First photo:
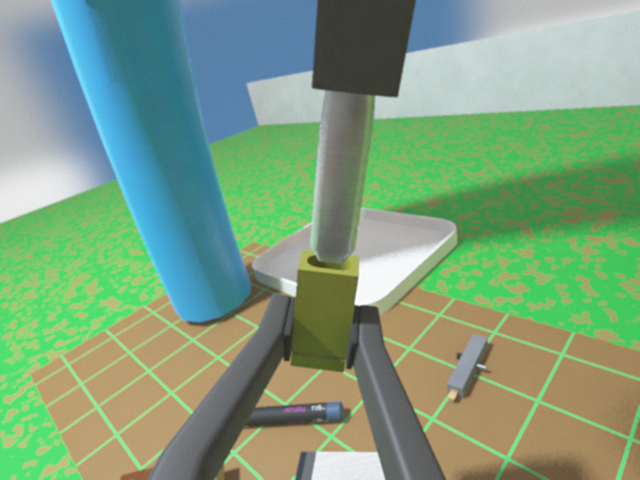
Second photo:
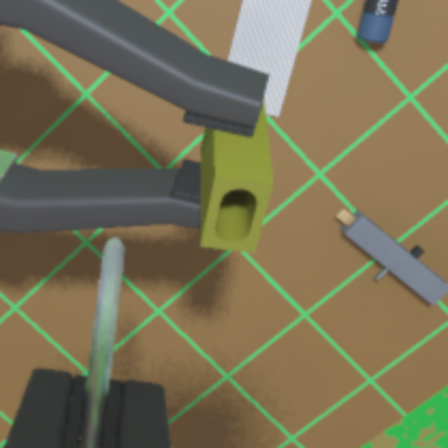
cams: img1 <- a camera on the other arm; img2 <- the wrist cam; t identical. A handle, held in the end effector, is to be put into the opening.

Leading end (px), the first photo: [331, 260]
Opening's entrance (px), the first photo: [329, 262]
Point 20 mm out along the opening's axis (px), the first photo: [335, 208]
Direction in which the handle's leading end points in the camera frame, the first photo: [-0.08, 0.88, 0.48]
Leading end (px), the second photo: [114, 250]
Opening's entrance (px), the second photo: [235, 216]
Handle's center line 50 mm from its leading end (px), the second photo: [91, 435]
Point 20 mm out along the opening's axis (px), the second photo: [238, 273]
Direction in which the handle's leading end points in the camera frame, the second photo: [0.10, -0.64, 0.76]
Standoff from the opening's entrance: 17.2 mm
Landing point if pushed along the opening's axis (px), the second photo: [120, 202]
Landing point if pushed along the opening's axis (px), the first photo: [325, 312]
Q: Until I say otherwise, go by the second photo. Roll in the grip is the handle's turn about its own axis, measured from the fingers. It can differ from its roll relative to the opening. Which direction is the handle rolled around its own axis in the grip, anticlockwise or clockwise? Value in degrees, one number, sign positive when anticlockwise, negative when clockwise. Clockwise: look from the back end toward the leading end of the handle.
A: 0.0
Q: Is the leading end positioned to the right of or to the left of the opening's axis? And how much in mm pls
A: Left, 26.5 mm
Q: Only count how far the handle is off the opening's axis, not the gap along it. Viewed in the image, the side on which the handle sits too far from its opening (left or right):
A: Left
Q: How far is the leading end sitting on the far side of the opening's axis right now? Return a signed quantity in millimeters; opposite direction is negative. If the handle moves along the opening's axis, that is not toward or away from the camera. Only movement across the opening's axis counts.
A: -2.7
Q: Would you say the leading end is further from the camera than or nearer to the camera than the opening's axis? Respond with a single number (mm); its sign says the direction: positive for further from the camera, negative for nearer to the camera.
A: -2.7
